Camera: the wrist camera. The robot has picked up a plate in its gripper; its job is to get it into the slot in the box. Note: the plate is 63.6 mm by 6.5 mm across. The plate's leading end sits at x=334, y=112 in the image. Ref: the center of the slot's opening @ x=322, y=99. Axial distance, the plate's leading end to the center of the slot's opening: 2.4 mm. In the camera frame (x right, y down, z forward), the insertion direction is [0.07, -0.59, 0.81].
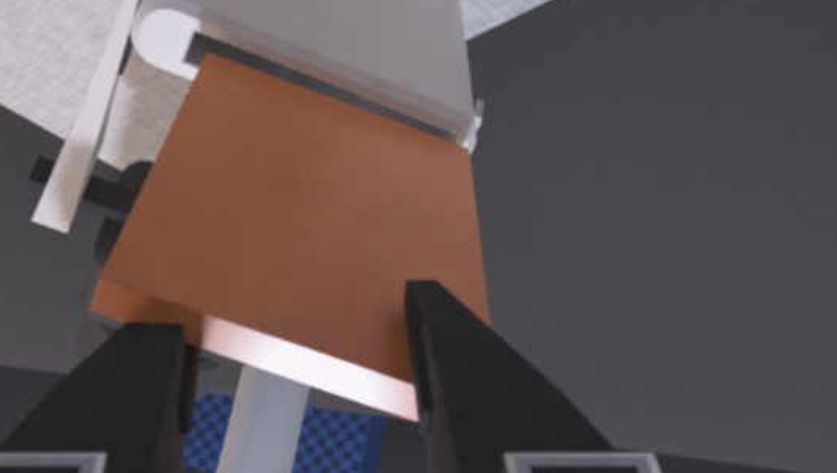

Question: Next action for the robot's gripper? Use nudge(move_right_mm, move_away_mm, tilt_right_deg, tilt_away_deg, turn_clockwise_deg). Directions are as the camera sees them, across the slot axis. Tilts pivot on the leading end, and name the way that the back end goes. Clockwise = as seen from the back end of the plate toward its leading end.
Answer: nudge(-3.0, -1.7, 1, 6, 3)
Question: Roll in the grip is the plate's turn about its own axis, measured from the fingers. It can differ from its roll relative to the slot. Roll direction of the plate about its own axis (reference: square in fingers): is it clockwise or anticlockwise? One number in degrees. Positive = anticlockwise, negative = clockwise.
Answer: -20
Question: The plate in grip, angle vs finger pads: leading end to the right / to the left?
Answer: Right
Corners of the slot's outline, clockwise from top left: x=194, y=31, x=458, y=136, x=443, y=162, x=183, y=61
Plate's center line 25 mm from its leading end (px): x=327, y=160
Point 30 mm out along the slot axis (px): x=314, y=169
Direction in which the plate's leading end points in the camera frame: [0.08, -0.50, 0.86]
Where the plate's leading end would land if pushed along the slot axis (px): x=335, y=107
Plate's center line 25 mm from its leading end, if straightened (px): x=328, y=171
